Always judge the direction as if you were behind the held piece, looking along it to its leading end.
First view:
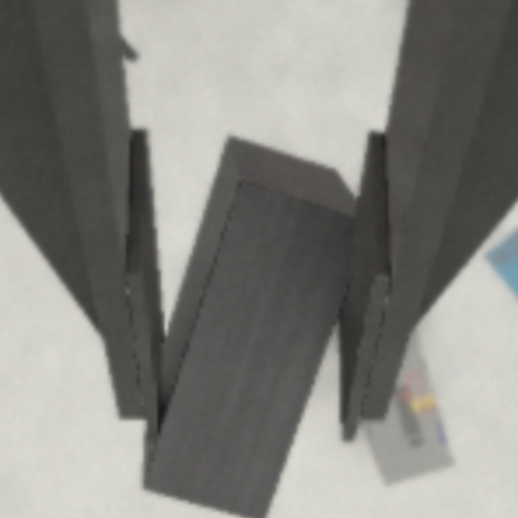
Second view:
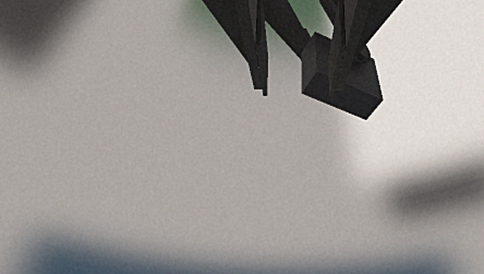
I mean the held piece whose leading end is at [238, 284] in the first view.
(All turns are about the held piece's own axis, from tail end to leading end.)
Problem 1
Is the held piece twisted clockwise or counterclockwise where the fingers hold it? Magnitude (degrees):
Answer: clockwise, 17°
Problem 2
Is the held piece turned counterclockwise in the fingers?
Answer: no
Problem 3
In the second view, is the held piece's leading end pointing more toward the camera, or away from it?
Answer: toward
